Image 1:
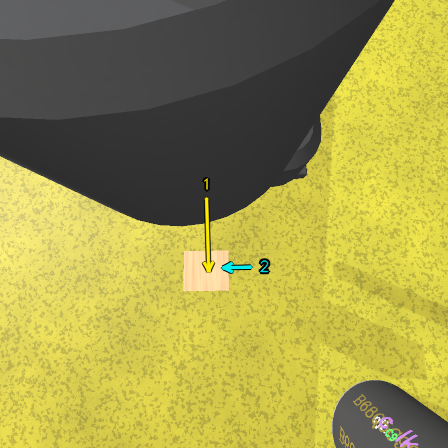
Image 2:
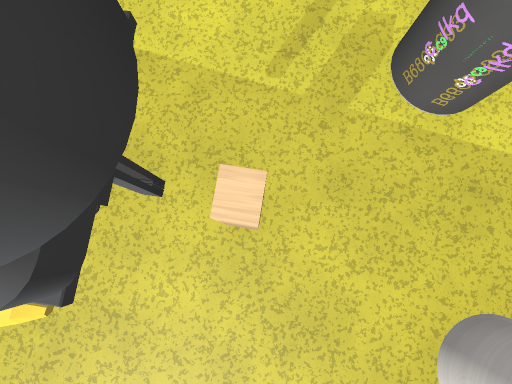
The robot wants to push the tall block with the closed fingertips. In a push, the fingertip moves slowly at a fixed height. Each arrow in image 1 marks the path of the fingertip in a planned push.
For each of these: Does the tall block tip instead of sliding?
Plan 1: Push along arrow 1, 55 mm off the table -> Yes
